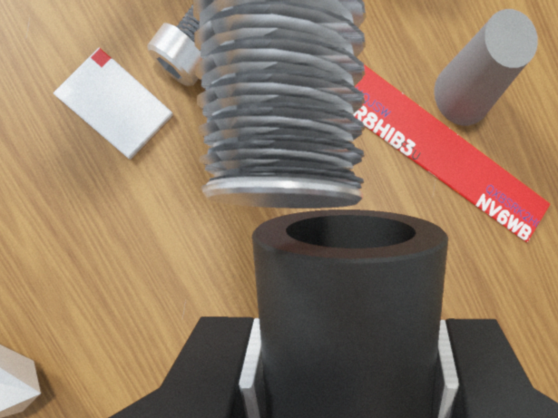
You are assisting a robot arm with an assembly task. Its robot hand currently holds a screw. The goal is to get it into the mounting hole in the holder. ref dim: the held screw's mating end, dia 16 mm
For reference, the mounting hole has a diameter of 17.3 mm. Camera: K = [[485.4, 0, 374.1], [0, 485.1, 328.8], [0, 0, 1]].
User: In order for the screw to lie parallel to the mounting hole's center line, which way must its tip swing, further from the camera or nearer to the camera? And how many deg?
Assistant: further, 17°
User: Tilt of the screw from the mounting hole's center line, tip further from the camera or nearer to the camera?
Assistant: nearer
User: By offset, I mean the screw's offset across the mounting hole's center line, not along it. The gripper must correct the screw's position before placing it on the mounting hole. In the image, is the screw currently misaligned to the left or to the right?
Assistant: To the left
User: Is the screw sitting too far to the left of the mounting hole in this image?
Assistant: Yes
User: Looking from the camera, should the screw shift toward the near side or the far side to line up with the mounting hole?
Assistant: Far side
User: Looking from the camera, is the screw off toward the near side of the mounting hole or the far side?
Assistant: Near side
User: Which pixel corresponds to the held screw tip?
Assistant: (285, 201)
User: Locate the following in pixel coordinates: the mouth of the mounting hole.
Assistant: (351, 229)
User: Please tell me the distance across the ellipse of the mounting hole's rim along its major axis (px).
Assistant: 130 px
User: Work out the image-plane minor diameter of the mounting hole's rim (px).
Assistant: 33 px
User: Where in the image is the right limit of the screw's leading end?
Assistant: (358, 203)
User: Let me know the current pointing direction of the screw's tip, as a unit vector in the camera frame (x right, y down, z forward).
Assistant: [-0.01, 0.99, 0.15]
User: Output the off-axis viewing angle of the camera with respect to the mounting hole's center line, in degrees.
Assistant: 76°
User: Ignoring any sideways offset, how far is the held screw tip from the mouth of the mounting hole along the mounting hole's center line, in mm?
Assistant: 6.6 mm
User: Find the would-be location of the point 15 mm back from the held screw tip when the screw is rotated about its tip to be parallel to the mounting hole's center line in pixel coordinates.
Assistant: (275, 23)
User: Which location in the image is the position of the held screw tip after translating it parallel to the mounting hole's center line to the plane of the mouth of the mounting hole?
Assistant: (288, 265)
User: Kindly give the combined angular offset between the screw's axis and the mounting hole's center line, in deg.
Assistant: 17°
